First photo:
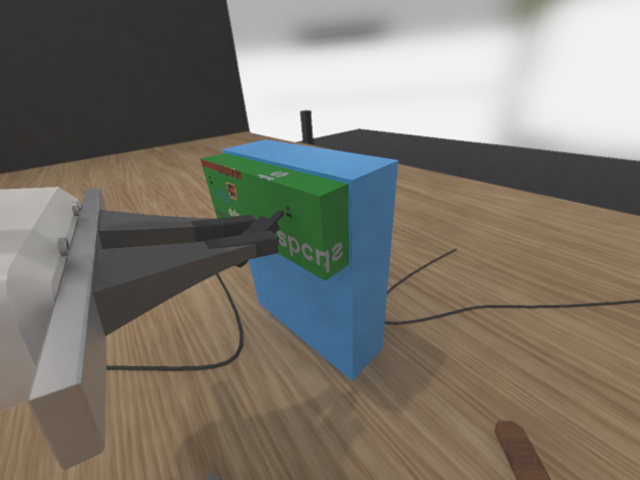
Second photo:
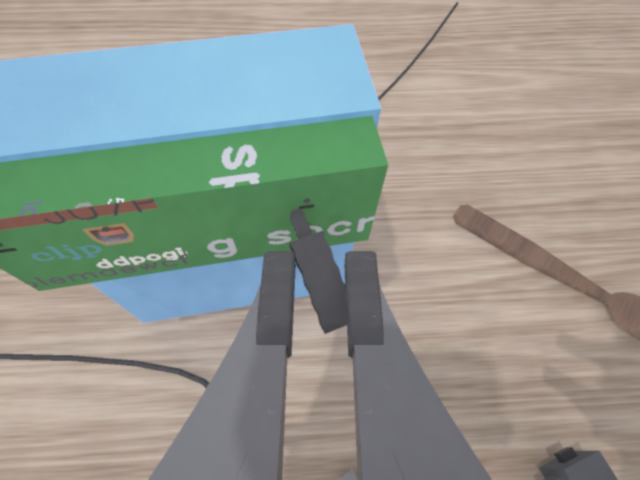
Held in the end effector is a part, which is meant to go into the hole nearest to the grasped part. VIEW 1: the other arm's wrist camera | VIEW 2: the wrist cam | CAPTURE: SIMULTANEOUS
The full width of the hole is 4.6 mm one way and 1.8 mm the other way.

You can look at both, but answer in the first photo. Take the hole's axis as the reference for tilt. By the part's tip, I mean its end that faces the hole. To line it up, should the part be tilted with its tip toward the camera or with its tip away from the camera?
Tilt it 4° with its tip toward the camera.

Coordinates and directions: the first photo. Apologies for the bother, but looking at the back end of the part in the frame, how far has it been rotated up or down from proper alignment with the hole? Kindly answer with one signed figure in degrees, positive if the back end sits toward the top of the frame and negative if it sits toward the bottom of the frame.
-17°

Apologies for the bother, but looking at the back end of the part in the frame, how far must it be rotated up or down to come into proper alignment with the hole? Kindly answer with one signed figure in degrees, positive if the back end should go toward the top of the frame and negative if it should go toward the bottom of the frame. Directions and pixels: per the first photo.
+17°

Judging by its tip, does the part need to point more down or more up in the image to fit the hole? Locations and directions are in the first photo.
down

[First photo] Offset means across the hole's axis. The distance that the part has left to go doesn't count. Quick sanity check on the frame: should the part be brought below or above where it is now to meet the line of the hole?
Below

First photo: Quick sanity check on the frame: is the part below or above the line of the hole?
Above

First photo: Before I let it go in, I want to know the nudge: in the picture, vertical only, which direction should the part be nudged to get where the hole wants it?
Down

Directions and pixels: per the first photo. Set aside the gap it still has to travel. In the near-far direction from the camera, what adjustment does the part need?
Move it nearer the camera.
